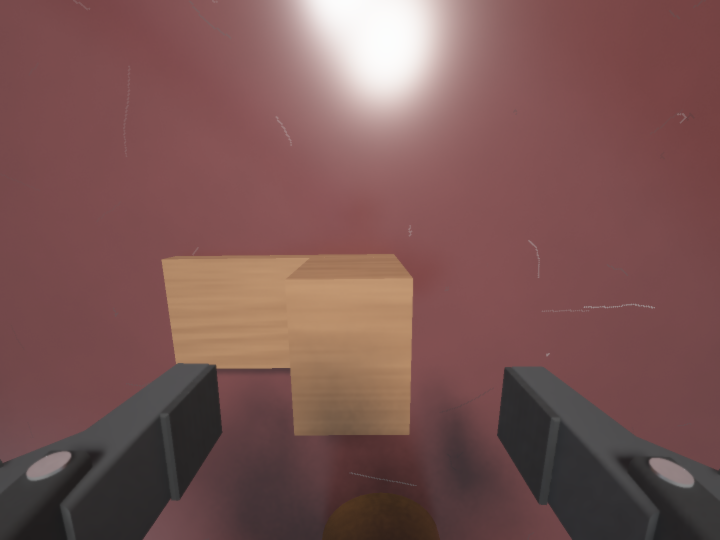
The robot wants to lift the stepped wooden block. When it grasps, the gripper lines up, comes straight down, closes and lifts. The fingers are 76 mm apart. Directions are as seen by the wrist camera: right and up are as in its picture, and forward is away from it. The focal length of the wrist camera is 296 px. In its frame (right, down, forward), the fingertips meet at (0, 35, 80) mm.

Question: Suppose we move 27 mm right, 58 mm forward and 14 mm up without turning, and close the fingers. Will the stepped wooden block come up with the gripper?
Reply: No.

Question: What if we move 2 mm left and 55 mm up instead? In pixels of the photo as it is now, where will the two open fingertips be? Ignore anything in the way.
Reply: (213, 196) and (492, 198)

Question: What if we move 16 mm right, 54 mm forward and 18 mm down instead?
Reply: (312, 386) and (479, 388)
